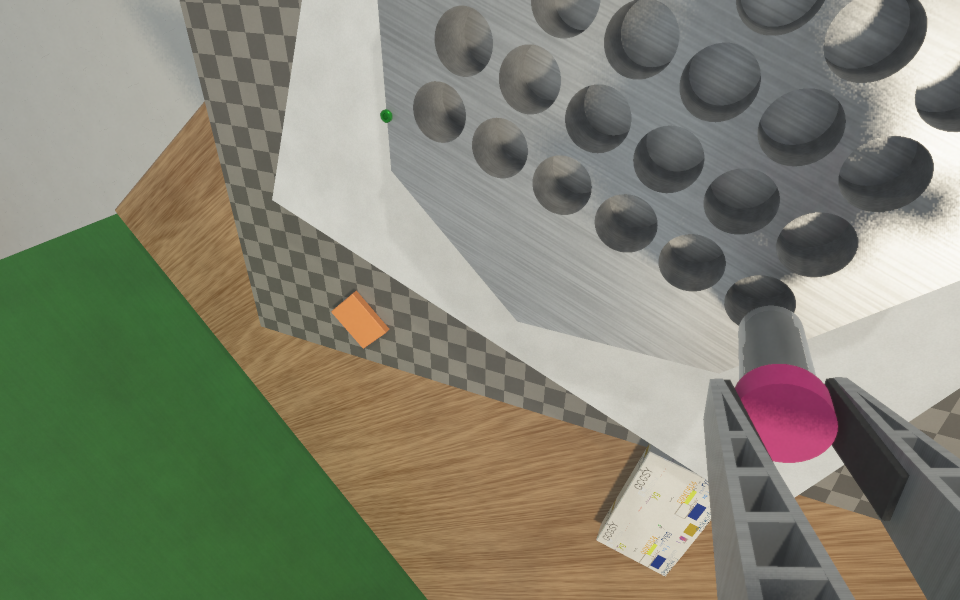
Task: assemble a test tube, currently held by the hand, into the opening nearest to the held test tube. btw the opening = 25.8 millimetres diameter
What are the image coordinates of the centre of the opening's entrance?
(759, 304)

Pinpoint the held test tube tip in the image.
(770, 331)

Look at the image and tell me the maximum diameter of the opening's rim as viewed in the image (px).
72 px

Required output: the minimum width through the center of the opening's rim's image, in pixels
56 px

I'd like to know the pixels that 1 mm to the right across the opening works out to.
2.8

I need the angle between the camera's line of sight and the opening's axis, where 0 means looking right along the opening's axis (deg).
29 degrees

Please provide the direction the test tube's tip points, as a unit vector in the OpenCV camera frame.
[0.38, -0.38, 0.84]

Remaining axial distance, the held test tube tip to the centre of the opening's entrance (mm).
12 mm

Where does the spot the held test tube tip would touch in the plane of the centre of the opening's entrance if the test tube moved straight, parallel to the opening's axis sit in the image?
(770, 315)

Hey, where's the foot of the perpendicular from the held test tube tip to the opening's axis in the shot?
(758, 319)

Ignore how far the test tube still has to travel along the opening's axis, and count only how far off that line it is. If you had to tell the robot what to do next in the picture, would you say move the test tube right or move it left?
I'd say move it left.

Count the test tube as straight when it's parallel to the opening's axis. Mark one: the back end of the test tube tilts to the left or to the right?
right

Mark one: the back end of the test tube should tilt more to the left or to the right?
left

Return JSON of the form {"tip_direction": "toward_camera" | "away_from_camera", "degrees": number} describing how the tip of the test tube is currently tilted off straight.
{"tip_direction": "away_from_camera", "degrees": 7}

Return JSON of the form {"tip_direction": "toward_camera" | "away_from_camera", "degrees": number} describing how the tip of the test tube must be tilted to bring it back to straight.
{"tip_direction": "toward_camera", "degrees": 7}

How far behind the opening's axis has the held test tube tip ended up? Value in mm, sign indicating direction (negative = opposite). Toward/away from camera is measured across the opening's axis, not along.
5

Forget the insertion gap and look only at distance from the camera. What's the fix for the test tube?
Move it toward the camera.
